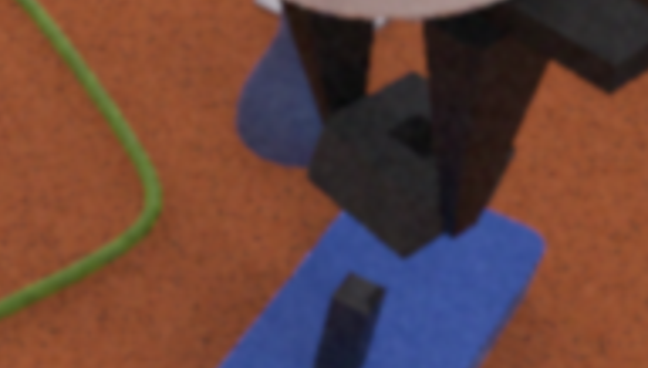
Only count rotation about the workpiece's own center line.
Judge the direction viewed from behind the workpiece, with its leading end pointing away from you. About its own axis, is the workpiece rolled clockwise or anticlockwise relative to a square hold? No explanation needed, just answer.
anticlockwise
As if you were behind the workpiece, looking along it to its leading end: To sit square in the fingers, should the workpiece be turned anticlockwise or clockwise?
clockwise
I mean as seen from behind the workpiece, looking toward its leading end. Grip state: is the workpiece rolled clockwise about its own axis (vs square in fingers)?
no
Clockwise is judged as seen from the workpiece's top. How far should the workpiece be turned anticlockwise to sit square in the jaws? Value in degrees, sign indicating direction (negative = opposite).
-8
